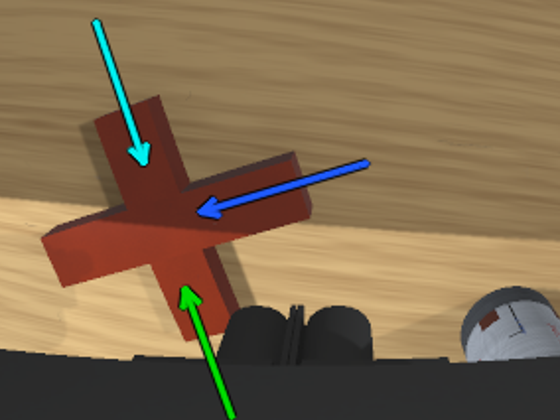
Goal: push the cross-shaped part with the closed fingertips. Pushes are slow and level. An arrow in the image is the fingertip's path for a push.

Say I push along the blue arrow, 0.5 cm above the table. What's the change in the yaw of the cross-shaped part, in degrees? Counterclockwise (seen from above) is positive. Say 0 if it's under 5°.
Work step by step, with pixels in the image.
The push goes from [365, 163] to [200, 211].
In the image, it goes mostly left.
The center of mass is at [169, 223].
The push's line passes through the center of mass.
Pushing left, through the center of mass, slides it with almost no turn.
Answer: 0
